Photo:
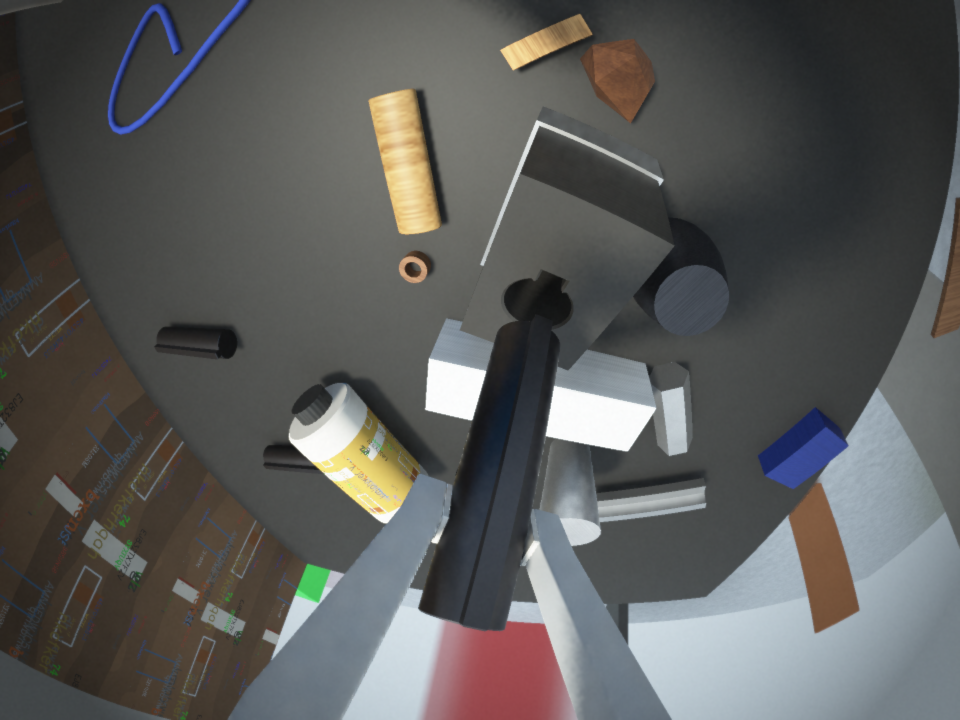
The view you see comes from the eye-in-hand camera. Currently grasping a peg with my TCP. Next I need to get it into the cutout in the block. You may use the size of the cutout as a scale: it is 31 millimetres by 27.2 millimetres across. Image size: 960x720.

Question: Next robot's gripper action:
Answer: It's lined up and straight, so guide it straight in.
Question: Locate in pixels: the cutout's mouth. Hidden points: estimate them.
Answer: (536, 306)
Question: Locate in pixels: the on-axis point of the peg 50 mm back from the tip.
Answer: (498, 471)
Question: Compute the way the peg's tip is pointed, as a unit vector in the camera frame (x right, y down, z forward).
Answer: [0.23, -0.80, 0.56]
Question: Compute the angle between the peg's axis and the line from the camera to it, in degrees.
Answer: 52 degrees
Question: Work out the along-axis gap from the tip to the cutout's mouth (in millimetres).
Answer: 18.5 mm
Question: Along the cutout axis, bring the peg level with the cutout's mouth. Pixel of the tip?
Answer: (535, 306)
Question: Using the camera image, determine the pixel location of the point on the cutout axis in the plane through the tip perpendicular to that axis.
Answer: (529, 341)
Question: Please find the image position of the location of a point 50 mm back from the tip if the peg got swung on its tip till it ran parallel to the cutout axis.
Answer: (498, 471)
